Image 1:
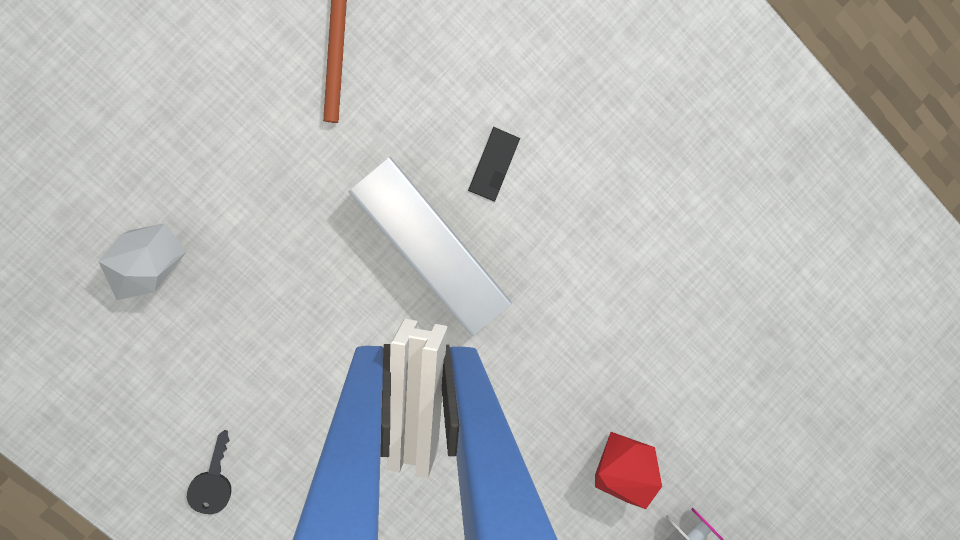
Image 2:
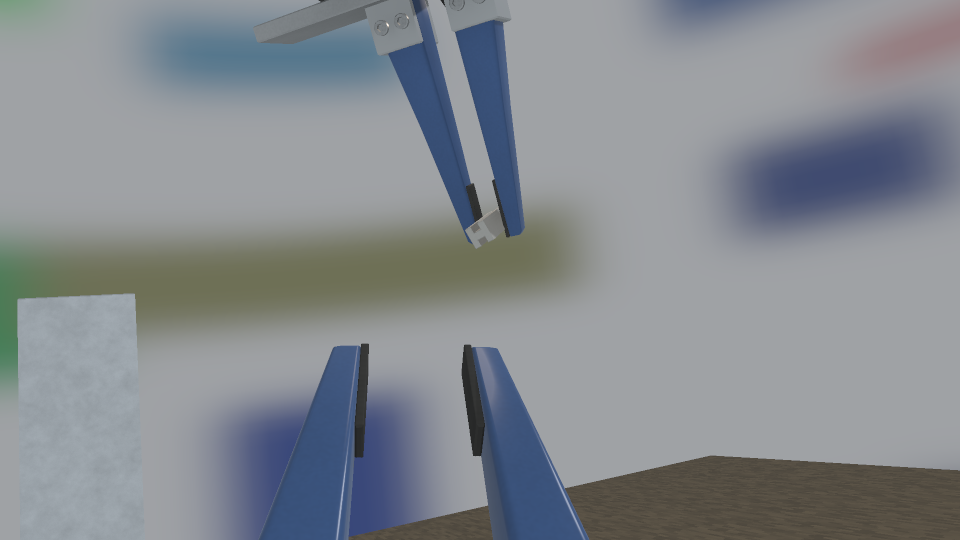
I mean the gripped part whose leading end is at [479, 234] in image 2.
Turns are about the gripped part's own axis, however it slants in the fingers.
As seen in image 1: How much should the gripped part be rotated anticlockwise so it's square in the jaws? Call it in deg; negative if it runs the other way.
16
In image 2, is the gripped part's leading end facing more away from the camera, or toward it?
Toward
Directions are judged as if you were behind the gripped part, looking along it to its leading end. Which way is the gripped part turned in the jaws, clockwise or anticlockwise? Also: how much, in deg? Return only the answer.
Clockwise, 16°
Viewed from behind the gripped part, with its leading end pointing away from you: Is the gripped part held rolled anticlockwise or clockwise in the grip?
Clockwise
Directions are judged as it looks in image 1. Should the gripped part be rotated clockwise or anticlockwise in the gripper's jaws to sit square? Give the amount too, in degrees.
Anticlockwise, 16°
